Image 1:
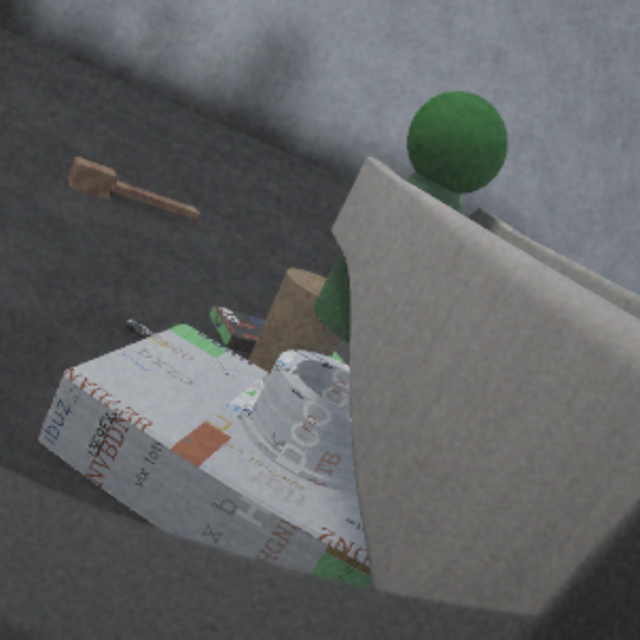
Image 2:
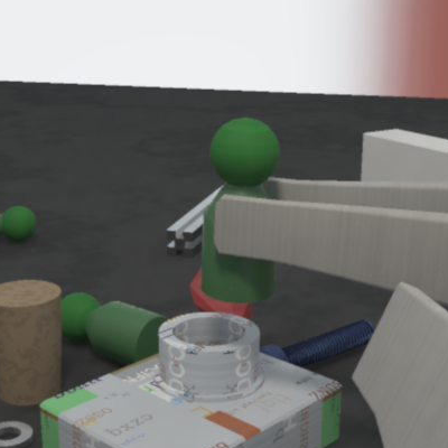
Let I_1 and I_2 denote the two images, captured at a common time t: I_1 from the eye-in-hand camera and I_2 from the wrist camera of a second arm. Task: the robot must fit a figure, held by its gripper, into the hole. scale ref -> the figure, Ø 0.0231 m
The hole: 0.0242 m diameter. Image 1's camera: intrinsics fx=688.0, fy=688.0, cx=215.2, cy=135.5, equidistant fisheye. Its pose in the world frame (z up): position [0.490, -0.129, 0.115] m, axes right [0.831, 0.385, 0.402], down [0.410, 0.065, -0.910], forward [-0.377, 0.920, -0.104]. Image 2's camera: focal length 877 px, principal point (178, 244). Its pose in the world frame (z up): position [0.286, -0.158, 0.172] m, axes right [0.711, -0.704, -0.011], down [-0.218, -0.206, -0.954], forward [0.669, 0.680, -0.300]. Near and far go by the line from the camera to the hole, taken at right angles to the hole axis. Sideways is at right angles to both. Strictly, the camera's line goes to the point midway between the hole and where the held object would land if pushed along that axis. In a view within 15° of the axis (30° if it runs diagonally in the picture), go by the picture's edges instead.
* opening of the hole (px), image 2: (209, 331)
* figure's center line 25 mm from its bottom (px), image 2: (241, 213)
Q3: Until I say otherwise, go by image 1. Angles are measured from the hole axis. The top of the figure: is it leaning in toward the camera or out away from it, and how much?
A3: In toward the camera, 2 degrees
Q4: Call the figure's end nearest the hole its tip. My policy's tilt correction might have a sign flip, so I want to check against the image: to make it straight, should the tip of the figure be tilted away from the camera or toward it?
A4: The tip should be tilted toward the camera.
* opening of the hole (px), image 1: (342, 387)
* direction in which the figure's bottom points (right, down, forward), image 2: [-0.03, 0.95, 0.31]
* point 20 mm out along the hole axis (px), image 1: (381, 314)
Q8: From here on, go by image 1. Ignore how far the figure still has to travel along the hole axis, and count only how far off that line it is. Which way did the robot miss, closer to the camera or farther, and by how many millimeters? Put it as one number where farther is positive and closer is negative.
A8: -13 mm
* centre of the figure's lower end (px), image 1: (361, 330)
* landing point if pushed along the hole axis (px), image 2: (236, 343)
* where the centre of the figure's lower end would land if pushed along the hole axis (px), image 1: (323, 401)
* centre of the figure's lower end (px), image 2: (237, 290)
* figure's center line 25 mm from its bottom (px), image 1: (416, 226)
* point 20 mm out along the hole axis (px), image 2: (209, 274)
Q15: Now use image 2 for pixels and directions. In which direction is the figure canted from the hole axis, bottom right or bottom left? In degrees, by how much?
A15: 2° left
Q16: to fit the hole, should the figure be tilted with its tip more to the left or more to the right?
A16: right
